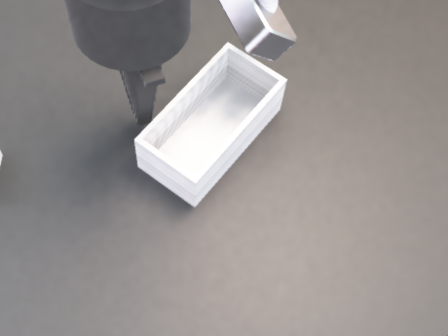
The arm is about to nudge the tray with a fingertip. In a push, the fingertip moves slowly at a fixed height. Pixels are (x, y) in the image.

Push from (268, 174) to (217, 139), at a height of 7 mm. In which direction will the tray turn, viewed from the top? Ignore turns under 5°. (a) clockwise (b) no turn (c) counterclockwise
b
